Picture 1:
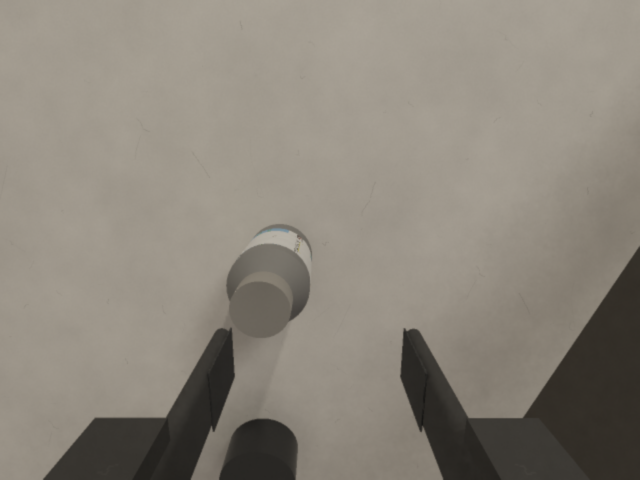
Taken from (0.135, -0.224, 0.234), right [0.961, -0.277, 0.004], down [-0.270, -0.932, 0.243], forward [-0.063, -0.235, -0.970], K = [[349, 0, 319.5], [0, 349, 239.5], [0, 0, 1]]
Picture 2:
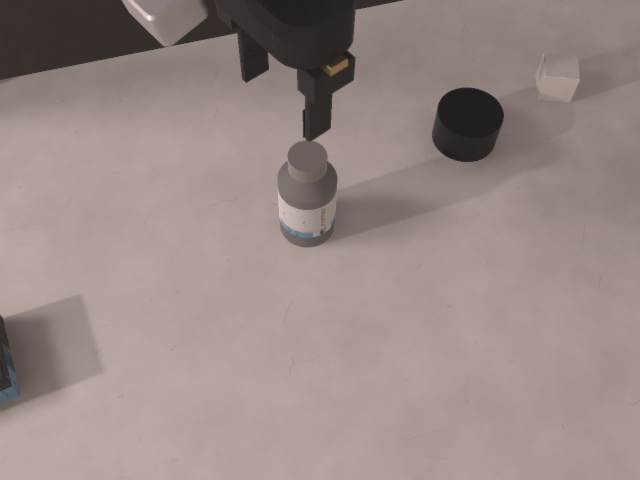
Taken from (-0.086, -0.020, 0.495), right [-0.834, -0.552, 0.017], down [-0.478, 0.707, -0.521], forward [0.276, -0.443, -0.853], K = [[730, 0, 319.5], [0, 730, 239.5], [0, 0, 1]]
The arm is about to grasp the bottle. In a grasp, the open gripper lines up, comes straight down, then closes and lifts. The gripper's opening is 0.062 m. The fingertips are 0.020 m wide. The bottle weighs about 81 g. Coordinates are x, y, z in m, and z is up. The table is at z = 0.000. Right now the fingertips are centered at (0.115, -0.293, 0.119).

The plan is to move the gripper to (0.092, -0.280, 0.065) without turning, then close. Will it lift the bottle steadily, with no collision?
Yes

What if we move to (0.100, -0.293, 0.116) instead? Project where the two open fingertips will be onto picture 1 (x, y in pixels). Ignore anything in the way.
(197, 358) and (360, 358)
